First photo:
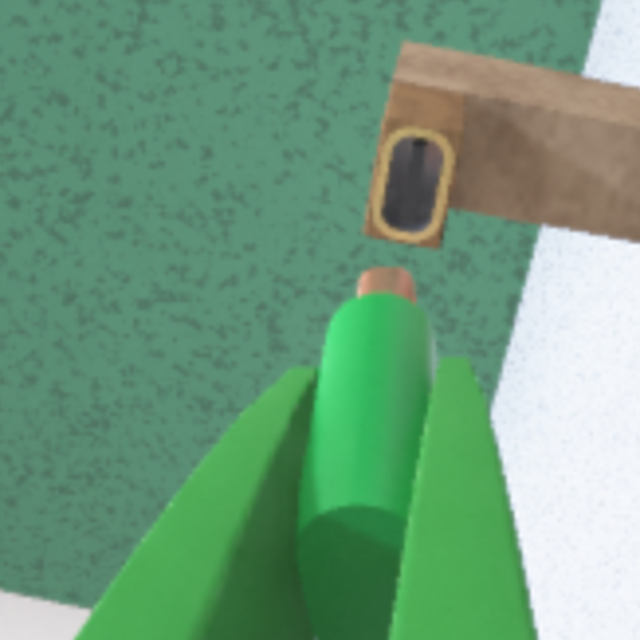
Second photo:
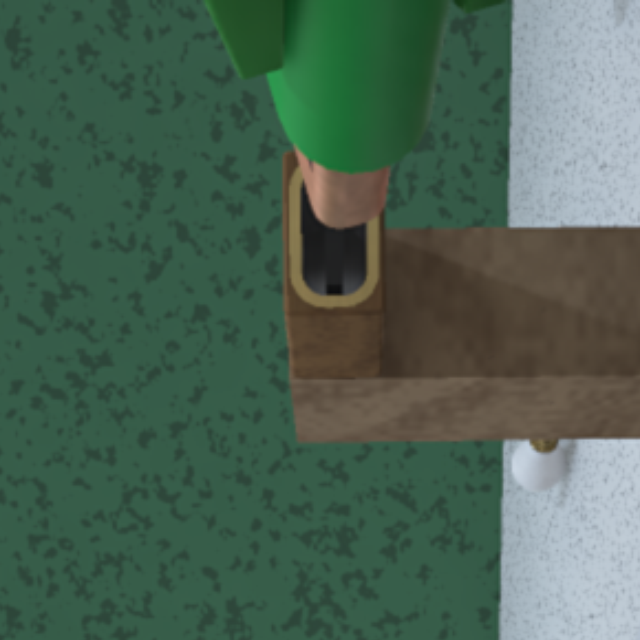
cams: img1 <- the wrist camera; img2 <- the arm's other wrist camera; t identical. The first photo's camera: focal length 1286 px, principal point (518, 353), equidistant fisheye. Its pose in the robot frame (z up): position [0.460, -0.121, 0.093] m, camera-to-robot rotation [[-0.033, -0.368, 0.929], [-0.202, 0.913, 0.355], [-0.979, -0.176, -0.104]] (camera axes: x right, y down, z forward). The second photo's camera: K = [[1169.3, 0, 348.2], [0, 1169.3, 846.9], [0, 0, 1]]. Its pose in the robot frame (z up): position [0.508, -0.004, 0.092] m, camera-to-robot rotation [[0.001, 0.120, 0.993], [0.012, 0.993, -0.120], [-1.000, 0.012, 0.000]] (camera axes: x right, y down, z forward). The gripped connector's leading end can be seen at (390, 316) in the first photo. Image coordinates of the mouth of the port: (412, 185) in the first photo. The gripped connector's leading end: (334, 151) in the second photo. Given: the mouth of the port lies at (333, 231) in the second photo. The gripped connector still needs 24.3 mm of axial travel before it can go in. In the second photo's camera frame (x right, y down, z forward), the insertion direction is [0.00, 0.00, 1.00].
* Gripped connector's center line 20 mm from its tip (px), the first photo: (381, 409)
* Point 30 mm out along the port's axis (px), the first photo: (393, 286)
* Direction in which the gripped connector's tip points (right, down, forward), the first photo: [-0.04, -0.48, 0.88]
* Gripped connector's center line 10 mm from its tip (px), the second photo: (338, 68)
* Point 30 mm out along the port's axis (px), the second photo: (328, 21)
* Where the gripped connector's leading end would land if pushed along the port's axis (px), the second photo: (337, 295)
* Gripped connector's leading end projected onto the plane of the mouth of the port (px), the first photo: (405, 231)
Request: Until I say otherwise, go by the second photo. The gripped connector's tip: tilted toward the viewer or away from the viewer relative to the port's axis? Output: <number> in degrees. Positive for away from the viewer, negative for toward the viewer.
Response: 0
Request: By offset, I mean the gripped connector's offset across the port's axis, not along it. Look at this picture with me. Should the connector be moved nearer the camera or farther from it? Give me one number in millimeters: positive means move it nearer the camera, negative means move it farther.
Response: -6.4 mm
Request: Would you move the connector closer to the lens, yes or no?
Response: No
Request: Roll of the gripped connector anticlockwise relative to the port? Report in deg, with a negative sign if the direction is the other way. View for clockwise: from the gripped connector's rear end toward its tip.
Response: 16
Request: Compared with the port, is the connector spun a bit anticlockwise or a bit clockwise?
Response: anticlockwise
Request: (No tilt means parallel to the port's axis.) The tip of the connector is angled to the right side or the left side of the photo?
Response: It is angled to the left side.
